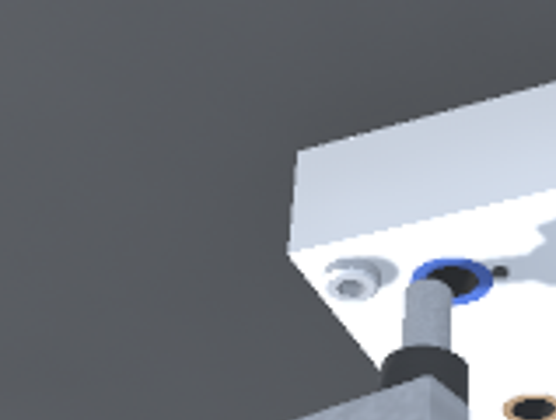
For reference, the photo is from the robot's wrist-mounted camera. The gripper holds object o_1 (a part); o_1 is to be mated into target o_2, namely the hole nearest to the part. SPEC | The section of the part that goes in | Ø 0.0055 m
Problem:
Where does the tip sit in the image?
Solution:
[428, 287]

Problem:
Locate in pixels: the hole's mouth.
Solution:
[451, 281]

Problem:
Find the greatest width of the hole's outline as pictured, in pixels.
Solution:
53 px

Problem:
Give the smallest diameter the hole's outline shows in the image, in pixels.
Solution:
31 px

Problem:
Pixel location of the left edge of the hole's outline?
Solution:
[425, 281]

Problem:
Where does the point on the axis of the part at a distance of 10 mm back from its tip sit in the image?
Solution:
[425, 361]

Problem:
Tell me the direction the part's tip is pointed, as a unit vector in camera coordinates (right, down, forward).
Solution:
[0.05, -0.80, 0.60]

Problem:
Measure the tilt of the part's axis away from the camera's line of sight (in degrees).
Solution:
54°

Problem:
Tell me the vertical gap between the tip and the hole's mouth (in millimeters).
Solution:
1.2 mm

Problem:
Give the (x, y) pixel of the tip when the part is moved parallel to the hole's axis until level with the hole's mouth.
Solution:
[428, 279]
